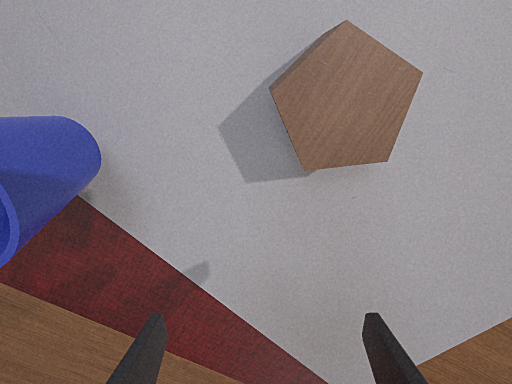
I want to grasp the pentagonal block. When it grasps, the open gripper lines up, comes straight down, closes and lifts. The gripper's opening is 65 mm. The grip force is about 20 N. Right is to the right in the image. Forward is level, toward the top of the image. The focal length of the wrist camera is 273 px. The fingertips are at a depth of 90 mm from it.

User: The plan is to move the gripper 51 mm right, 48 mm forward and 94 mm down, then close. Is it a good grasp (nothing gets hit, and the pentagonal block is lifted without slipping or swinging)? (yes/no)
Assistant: no

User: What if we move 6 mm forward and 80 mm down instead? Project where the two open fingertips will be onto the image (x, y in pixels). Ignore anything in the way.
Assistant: (206, 202) and (317, 201)

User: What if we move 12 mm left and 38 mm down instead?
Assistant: (165, 254) and (307, 253)
